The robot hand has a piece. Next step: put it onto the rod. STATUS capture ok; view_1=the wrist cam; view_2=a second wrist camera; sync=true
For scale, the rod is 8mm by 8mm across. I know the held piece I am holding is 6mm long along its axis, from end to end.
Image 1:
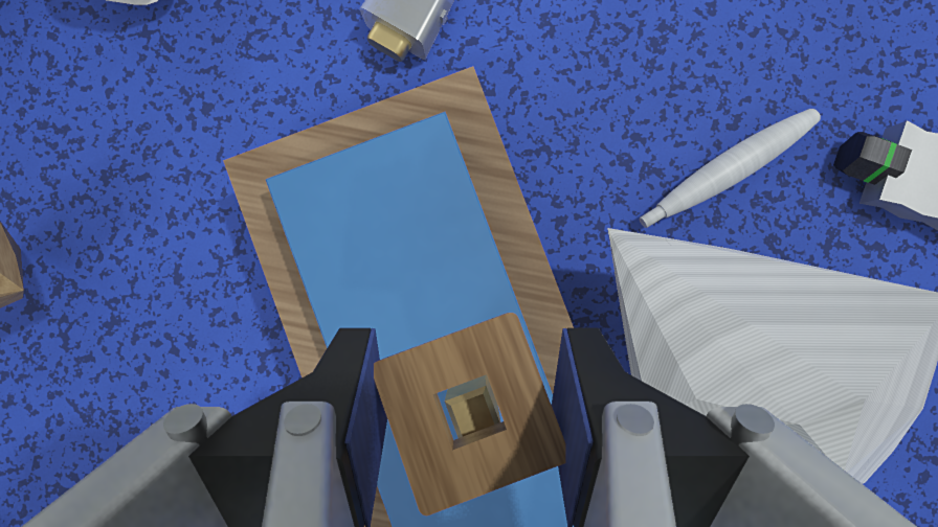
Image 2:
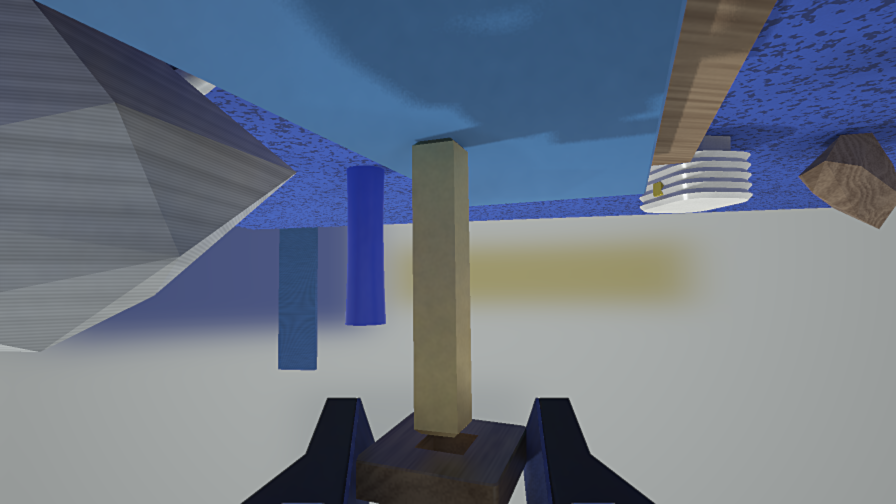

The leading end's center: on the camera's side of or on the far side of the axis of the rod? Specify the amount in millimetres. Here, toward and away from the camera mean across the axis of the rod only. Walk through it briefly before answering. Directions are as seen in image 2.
Image 2: leading end at [447, 441], rod at [443, 430]
Image 1: leading end at [469, 404], rod at [473, 415]
Let g be the gap along the axis, d the offset away from image 2's camera, and s the offset to the right in image 2
s ≈ 0.6 mm
In image 2 it looks 1.9 mm out along the axis: 0.96 g - 0.29 d = 1.9
In image 1 it looks -1.8 mm out along the axis: 0.27 g - 0.96 d + 0.01 s = -1.8
Solving: g = 2.8 mm, d = 2.7 mm
=> Far side, 2.7 mm

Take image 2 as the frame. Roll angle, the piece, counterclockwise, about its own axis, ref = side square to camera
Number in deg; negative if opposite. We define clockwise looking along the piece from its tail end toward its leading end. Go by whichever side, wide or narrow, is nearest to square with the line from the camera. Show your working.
Across its leading end, its midline runs from [385, 432] to [515, 451]
Square to the camera, that would run from [378, 441] to [516, 441]
So it's rolled about 20° counterclockwise
=> 20

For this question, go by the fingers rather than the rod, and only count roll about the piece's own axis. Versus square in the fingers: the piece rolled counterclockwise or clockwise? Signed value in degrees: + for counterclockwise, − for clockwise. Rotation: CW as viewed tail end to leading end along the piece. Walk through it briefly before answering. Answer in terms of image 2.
Across its leading end, its midline runs from [385, 432] to [515, 451]
Square in the fingers, that would run from [378, 441] to [516, 441]
So it's rolled about 20° counterclockwise
=> 20

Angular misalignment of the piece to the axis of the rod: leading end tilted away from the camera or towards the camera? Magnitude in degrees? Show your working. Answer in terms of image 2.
Leading end at [447, 441]
10 mm back along its center line: [447, 495]
If it were straight, that would be at [448, 497]
The difference has a component of 1.9 px away from the camera
At about 2.47 px/mm, that's 1.9 / 2.47 = 0.8 mm
Its tail end leans asin(0.8 / 10) = 5° that way, so its leading end points towards the camera
=> Towards, 5 deg

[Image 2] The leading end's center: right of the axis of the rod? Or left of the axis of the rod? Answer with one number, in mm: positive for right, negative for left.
0.6

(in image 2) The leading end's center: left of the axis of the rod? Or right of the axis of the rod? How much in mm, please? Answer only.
Right, 0.6 mm
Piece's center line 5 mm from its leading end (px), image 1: [469, 410]
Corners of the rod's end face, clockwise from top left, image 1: [450, 405], [483, 393], [495, 426], [463, 438]
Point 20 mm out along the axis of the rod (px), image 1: [472, 456]
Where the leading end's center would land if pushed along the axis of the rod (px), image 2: [447, 425]
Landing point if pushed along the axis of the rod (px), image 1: [469, 400]
